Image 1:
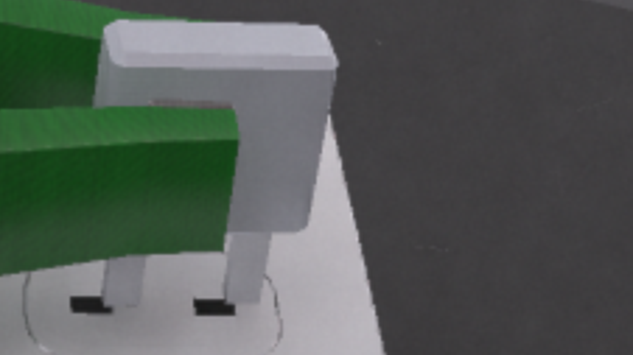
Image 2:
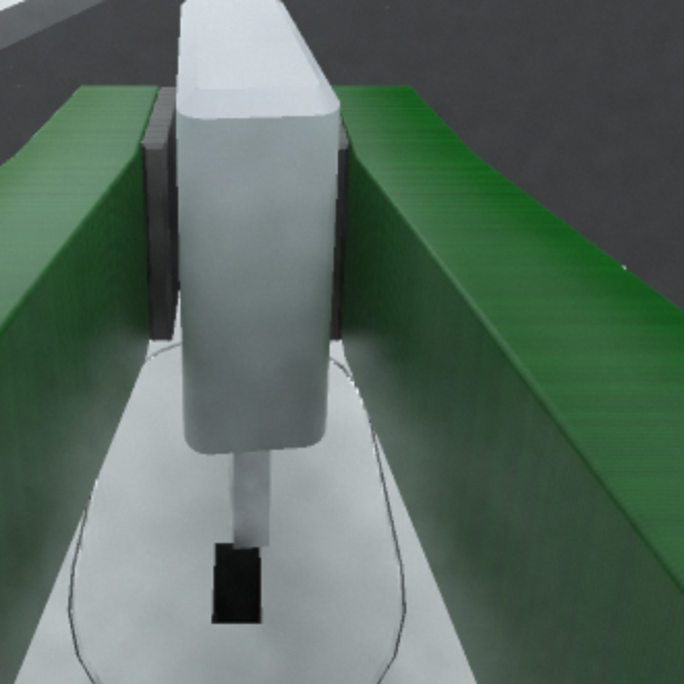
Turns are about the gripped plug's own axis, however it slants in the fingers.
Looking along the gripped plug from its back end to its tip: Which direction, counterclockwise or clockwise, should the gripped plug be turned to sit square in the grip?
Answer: Clockwise
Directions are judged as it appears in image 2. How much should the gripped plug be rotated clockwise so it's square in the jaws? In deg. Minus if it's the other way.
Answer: 5
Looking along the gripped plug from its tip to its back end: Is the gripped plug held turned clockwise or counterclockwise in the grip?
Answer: Clockwise
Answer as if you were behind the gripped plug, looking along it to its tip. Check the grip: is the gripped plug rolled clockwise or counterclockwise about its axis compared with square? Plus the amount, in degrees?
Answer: 5 degrees counterclockwise
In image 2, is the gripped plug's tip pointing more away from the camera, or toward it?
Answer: Away
